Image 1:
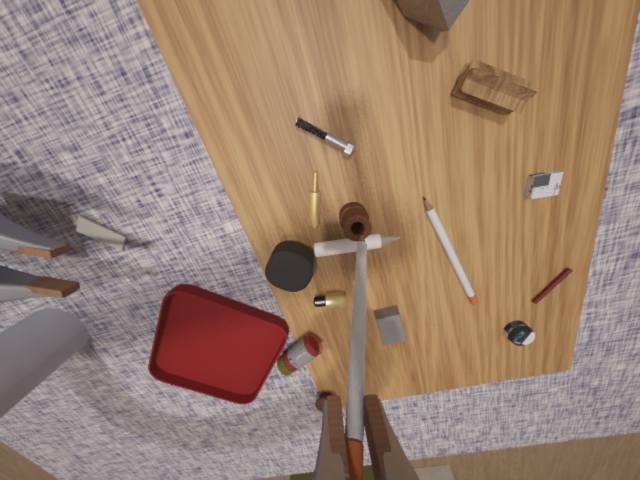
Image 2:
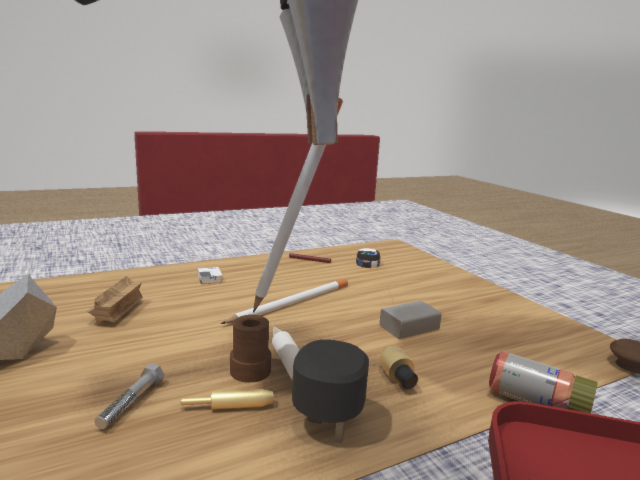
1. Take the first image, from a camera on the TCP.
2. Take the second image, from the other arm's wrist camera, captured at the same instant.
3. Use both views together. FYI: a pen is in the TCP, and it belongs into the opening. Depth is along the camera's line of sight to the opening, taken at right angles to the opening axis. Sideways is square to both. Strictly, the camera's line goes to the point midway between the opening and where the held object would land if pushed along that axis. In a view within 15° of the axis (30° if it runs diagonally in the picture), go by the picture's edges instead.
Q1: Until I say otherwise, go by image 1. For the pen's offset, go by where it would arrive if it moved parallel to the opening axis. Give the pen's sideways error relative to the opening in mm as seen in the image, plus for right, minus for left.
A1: +2.5 mm
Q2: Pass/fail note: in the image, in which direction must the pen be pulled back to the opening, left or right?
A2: Left
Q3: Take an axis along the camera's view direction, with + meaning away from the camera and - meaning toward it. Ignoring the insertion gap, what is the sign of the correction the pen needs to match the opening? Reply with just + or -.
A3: -
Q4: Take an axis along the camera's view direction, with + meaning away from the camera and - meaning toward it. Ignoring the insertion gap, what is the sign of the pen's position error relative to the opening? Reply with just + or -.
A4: +
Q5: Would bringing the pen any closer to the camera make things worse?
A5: No
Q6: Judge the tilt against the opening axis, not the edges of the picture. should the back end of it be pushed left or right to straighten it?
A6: right
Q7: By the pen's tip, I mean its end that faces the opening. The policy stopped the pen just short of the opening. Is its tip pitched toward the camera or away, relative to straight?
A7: Its tip is pitched toward the camera.
